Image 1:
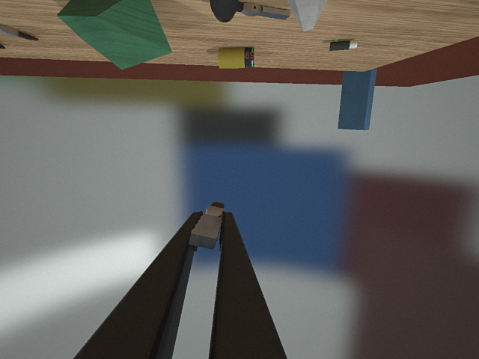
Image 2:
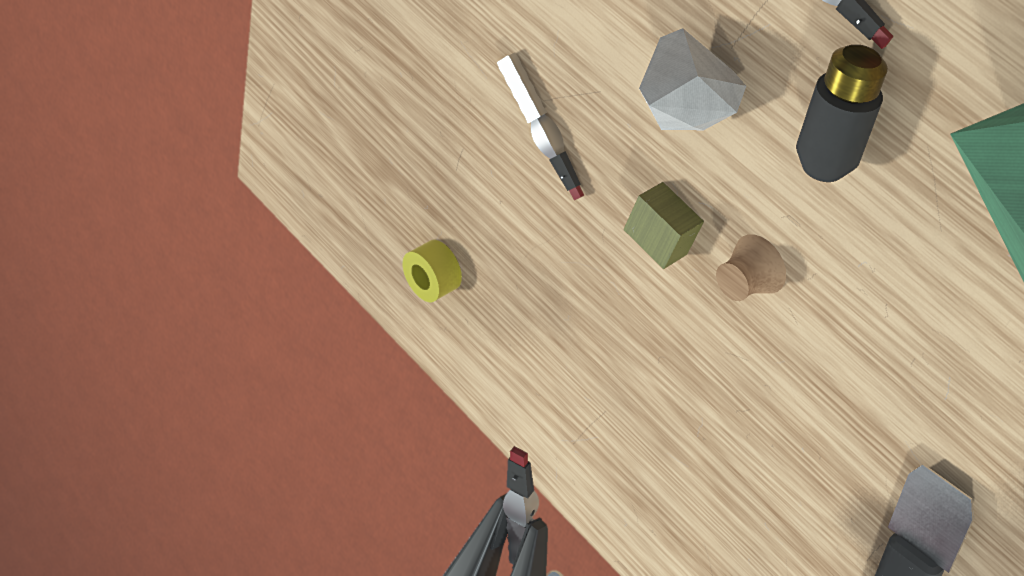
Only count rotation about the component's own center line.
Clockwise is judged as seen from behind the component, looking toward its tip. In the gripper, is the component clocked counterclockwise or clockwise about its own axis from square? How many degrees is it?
clockwise, 12.9 degrees

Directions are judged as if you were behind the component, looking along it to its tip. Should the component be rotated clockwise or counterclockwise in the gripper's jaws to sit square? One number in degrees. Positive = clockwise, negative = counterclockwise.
-12.9

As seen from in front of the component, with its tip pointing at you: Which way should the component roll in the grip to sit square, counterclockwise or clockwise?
clockwise
